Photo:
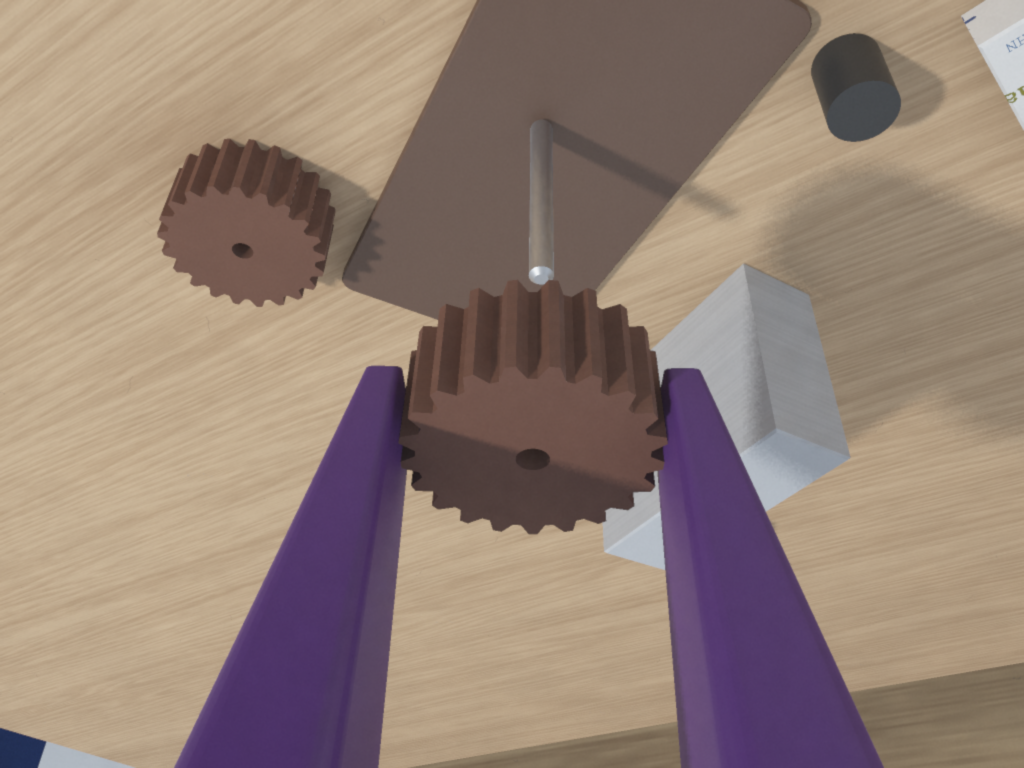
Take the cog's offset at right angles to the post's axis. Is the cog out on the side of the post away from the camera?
No
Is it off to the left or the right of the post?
left
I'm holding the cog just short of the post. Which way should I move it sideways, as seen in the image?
Right.
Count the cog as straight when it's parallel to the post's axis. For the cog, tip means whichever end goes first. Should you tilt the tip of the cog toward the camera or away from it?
toward
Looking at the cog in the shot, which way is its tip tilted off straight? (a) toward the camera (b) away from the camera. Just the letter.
b
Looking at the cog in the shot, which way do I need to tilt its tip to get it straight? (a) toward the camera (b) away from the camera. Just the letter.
a
